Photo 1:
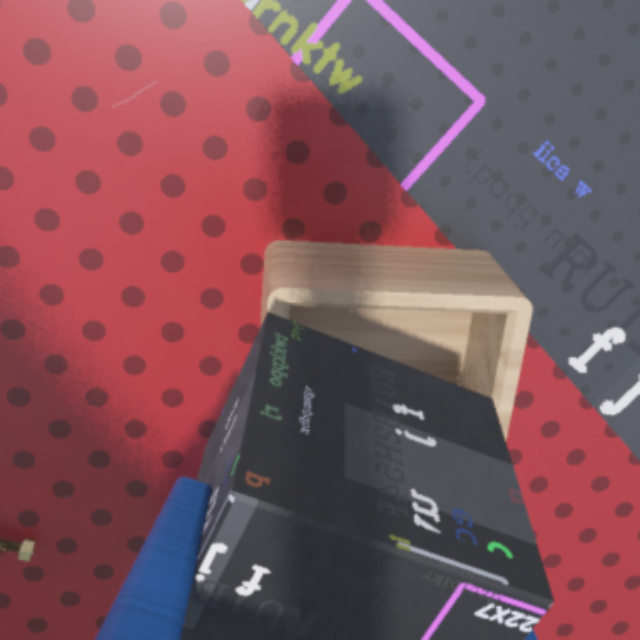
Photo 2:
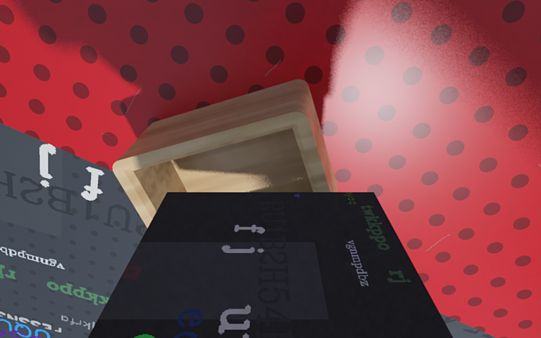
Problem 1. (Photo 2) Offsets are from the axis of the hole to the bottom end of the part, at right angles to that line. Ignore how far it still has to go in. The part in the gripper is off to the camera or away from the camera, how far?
To the camera, 4.6 mm.

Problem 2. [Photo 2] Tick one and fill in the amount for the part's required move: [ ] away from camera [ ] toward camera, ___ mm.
Away from camera, 4.6 mm

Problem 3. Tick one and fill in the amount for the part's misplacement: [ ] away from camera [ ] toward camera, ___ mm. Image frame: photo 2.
Toward camera, 4.6 mm

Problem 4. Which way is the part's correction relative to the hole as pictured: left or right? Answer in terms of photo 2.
Left

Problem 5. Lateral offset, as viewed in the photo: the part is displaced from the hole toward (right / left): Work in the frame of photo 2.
Right

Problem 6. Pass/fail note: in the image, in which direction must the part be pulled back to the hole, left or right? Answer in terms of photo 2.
Left

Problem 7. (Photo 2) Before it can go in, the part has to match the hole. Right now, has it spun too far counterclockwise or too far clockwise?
clockwise

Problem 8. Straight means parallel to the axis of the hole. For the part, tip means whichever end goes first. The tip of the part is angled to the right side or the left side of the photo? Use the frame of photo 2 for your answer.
It is angled to the left side.

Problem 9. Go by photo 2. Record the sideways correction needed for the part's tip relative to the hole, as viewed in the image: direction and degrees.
Right, 4°

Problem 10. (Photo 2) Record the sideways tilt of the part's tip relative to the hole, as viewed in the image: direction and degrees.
Left, 4°

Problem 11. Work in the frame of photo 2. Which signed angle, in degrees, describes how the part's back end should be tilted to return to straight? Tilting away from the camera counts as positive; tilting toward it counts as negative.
+6°
